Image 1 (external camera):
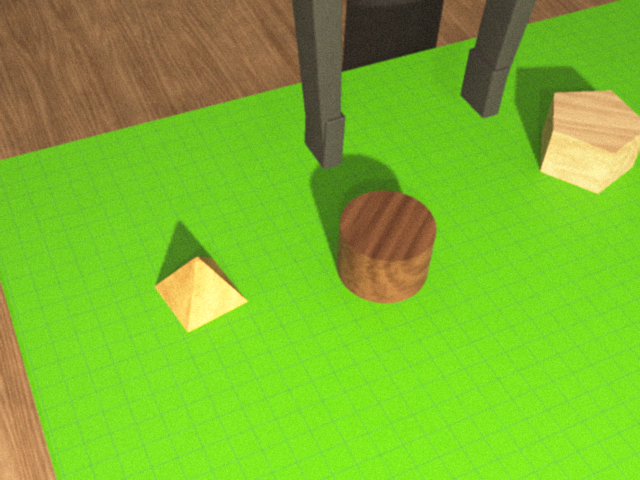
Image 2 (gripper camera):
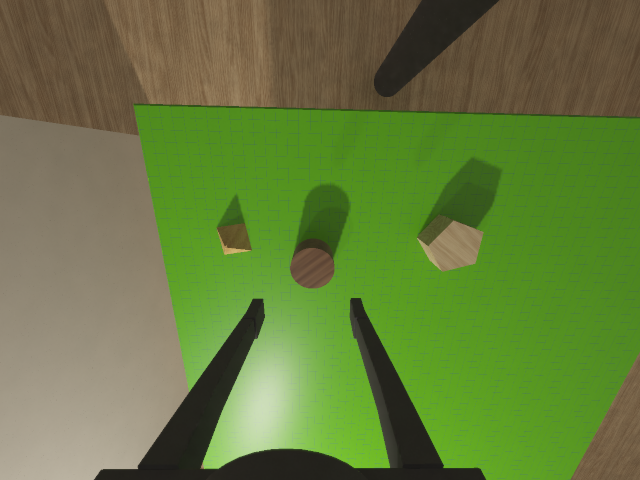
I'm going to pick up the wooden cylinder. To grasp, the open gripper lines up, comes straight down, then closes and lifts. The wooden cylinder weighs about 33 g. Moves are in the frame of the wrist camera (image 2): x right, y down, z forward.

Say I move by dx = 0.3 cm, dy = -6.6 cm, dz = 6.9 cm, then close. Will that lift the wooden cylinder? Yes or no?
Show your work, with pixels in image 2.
Open fingertips: (282, 228) and (344, 228)
Their height above the table: 1.0 cm
Way in: clear.
Between the pads: nothing. They close 0.7 cm to the side of it.
Answer: No

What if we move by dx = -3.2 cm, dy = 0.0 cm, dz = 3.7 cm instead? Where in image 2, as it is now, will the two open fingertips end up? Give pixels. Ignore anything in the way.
(240, 297) and (311, 296)

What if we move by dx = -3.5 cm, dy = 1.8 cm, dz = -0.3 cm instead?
(218, 332) and (305, 331)
